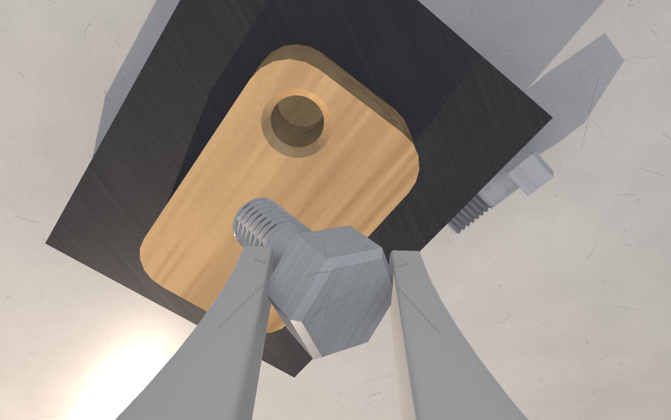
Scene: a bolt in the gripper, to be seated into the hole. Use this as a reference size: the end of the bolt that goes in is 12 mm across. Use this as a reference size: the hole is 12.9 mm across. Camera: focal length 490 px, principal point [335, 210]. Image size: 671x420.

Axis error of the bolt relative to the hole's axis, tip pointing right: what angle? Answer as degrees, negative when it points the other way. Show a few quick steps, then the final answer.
Tip at [257, 222]
30 mm back along its center line: [332, 290]
If it were straight, that would be at [229, 313]
The difference has a component of 94.2 px right
At about 6.0 px/mm, that's 94.2 / 6.0 = 15.7 mm
Its tail end leans asin(15.7 / 30) = 32° that way, so its tip points left
Final answer: -32

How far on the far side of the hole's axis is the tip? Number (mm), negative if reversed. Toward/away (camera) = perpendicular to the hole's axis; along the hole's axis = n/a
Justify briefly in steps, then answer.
Tip at [257, 222], hole at [296, 124]
Gap along the axis ≈ 19.7 mm
Pushed straight in, it lands at [269, 183]
Its miss has a component of 64.5 px to the far side
Scale that way ≈ 3.79 px/mm
Offset = 64.5 / 3.79 = 17.0 mm
Final answer: 17.0

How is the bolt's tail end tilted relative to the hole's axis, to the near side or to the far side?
Near side
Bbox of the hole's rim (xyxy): [269, 97, 323, 150]
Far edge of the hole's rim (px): [289, 148]
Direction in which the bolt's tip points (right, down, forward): [-0.55, -0.37, 0.75]
